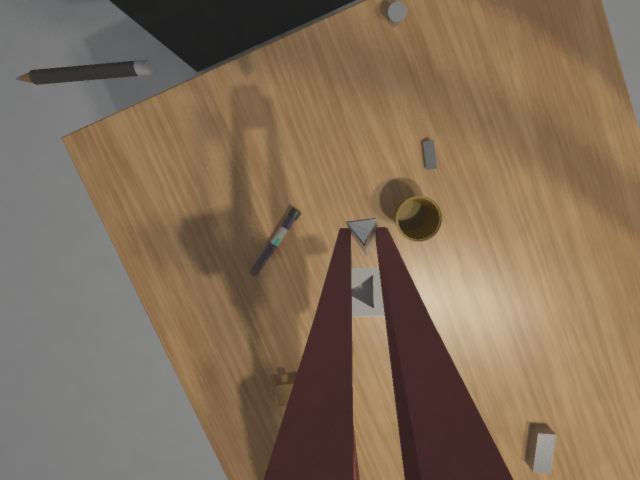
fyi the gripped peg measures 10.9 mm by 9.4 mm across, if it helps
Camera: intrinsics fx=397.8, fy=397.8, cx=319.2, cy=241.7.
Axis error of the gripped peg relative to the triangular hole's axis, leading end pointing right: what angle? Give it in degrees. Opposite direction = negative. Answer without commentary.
2
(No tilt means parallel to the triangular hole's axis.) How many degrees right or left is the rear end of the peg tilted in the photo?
2° left.
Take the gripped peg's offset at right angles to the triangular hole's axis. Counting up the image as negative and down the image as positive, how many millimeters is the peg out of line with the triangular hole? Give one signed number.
-20.3 mm
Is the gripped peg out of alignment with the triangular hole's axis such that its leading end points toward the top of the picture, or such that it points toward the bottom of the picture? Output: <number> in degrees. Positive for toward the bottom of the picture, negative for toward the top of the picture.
-2
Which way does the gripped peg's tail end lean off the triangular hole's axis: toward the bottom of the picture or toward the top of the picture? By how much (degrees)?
2° down
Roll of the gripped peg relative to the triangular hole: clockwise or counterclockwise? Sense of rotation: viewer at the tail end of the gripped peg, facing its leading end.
clockwise
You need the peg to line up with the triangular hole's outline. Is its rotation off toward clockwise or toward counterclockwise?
It's off toward clockwise.
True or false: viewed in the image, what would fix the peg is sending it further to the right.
False
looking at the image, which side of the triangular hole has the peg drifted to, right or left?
right
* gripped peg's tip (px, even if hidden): (365, 241)
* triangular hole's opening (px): (363, 291)
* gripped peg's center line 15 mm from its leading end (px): (364, 235)
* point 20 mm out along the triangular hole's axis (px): (363, 287)
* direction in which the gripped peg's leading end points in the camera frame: [0.15, 0.15, 0.98]
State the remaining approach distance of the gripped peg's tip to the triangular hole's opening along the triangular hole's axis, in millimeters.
Unclear when looking along the axis: roughly 0 to 6 mm. A look from the side would help.
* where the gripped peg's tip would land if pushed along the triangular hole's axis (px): (365, 241)
